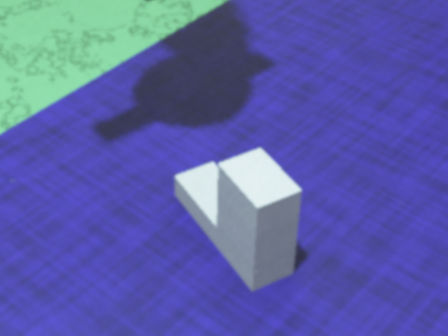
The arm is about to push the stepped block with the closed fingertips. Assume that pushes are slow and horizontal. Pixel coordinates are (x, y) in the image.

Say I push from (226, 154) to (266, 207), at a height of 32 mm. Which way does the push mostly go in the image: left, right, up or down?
down

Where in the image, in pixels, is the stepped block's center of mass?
(245, 215)

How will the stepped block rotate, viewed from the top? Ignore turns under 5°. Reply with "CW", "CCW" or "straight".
CW
